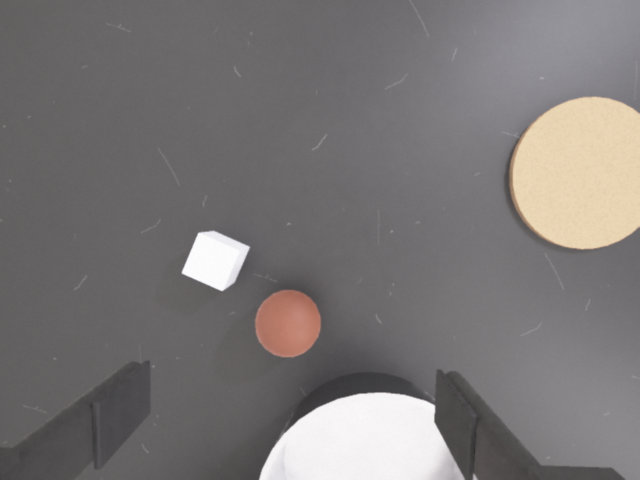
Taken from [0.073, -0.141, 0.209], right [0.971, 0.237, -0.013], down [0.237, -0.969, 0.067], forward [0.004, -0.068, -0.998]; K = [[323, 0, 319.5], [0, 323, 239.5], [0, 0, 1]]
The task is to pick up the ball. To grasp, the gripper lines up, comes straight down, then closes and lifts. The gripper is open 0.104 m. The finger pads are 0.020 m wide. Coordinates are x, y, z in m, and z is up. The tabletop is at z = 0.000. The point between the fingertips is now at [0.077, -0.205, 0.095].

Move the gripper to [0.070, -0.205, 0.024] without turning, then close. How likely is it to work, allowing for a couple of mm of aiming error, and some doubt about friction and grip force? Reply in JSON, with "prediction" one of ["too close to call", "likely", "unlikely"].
{"prediction": "too close to call"}

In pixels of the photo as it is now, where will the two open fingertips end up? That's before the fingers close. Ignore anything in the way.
[203, 321] and [380, 326]

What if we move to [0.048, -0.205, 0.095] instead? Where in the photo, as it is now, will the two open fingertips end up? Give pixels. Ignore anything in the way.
[73, 367] and [356, 376]
